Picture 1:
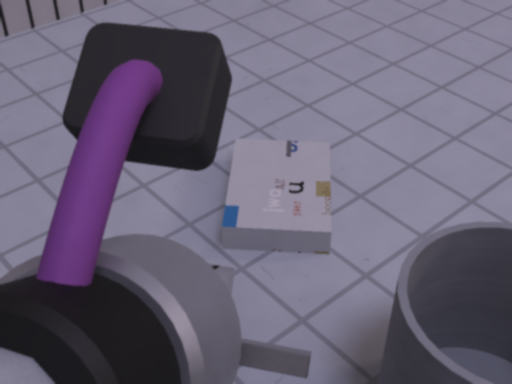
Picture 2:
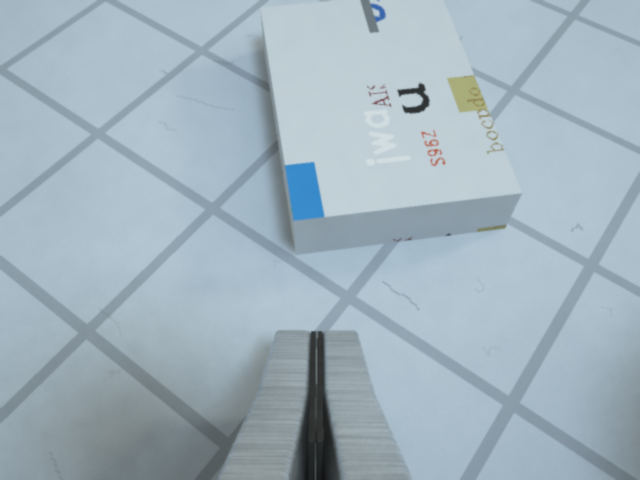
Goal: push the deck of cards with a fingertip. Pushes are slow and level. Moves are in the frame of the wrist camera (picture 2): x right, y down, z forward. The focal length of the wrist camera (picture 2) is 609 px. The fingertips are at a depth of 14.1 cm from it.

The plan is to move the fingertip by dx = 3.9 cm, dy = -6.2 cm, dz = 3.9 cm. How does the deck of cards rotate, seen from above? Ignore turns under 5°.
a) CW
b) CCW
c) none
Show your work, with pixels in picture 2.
The push goes from (316, 373) to (447, 135).
In picture 2, it goes mostly up.
The center of mass is at (374, 110).
The push's line passes right of the center of mass.
Pushing up, right of the center of mass, turns it counterclockwise.
Answer: b

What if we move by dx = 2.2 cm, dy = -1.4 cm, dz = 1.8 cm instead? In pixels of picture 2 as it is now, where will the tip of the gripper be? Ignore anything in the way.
(400, 303)

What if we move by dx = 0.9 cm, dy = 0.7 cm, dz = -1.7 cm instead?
(357, 423)
